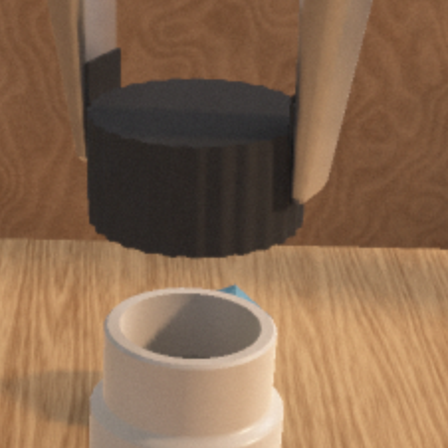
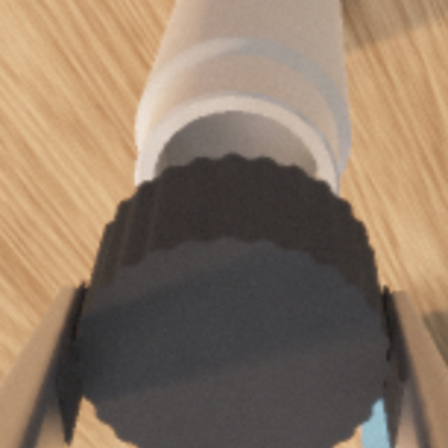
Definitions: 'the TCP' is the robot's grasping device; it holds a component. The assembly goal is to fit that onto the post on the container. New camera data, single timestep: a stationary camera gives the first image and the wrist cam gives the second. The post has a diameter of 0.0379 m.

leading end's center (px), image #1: [195, 215]
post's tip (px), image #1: [190, 324]
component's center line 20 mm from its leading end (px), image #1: [197, 125]
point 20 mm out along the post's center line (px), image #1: [194, 240]
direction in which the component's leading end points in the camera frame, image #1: [-0.01, 0.89, 0.46]
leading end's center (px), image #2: [236, 277]
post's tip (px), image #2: [237, 188]
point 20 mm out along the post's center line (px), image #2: [229, 247]
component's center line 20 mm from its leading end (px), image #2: [233, 355]
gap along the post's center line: 24.3 mm
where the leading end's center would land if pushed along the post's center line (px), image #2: [244, 202]
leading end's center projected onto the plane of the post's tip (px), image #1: [191, 317]

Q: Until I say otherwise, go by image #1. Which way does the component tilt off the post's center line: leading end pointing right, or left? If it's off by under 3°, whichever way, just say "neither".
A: neither

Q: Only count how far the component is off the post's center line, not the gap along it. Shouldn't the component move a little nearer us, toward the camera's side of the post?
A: Yes

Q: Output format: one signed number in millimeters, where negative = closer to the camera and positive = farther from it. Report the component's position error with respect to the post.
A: 3.3

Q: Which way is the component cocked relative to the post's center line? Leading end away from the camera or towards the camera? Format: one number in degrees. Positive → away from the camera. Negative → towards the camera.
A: -1

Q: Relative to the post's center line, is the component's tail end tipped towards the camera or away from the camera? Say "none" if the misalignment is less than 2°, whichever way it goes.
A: none

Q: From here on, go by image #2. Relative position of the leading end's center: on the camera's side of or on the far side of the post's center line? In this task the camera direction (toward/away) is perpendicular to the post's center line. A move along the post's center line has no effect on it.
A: far side

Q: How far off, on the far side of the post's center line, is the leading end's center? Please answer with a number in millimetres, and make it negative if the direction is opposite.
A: 2.8
